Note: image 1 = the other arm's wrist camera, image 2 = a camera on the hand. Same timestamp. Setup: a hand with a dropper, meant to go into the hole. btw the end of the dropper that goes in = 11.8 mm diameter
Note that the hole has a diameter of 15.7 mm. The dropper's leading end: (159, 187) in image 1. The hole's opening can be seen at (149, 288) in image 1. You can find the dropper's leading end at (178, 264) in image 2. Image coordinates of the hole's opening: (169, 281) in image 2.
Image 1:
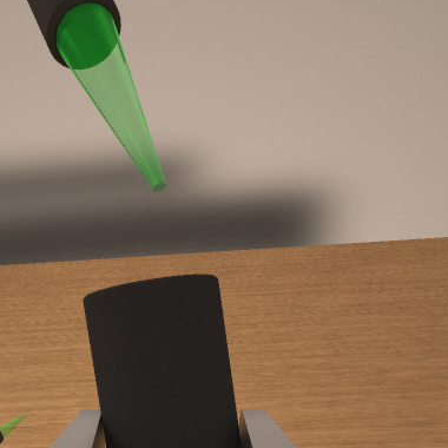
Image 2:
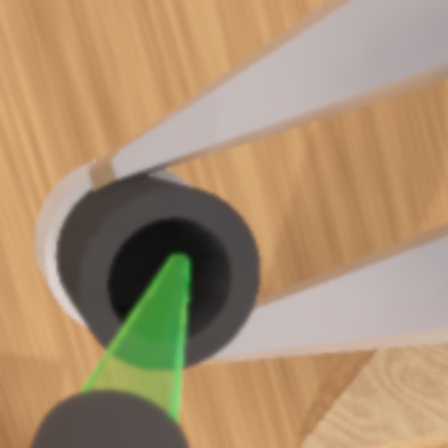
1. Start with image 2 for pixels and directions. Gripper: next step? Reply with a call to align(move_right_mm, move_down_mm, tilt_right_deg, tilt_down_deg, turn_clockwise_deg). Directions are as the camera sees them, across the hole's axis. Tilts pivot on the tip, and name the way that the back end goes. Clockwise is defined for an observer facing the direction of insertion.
align(1.8, 3.7, 16, -21, 0)
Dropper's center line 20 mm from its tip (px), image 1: (119, 103)
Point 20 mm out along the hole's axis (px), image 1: (131, 168)
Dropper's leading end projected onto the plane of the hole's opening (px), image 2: (157, 251)
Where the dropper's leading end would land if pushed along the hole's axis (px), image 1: (173, 284)
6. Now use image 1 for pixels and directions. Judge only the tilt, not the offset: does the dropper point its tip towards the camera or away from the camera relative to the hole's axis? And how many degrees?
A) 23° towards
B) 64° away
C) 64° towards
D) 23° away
A
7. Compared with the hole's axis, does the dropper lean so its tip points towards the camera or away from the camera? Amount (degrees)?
23° towards
